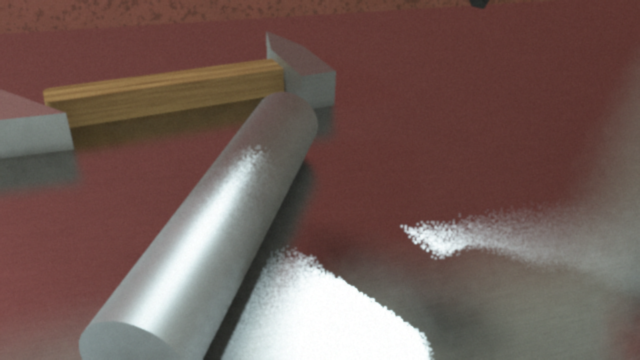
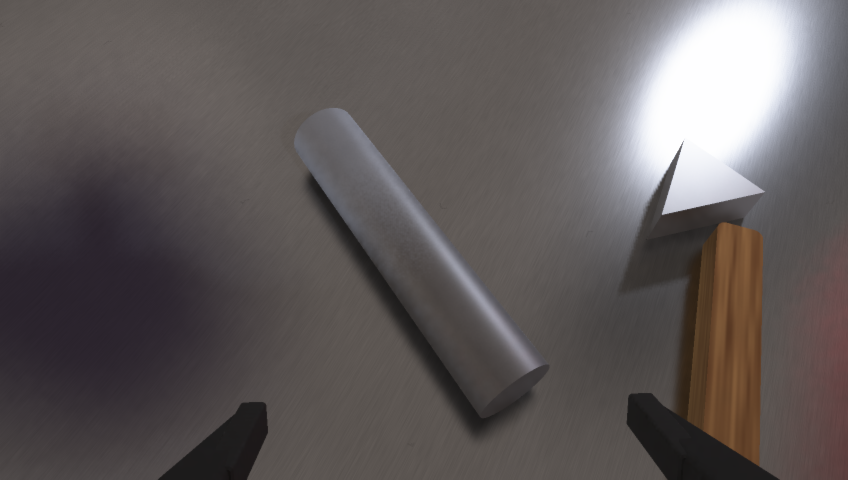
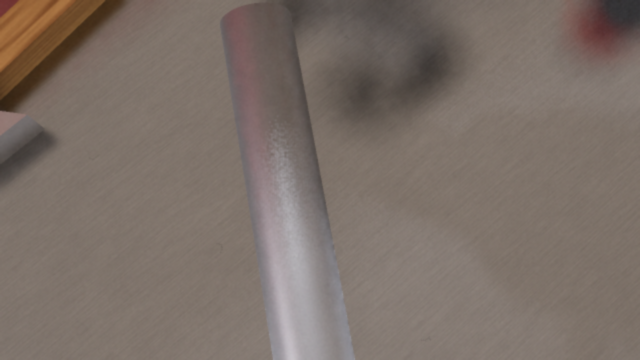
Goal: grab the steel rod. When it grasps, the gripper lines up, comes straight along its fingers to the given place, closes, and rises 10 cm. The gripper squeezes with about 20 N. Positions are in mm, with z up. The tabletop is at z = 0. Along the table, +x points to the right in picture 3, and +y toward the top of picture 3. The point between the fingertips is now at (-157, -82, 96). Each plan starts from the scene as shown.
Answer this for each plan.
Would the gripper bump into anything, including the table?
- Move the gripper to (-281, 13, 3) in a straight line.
Yes.
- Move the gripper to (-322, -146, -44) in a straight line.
Yes.
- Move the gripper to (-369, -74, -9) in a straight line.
Yes.
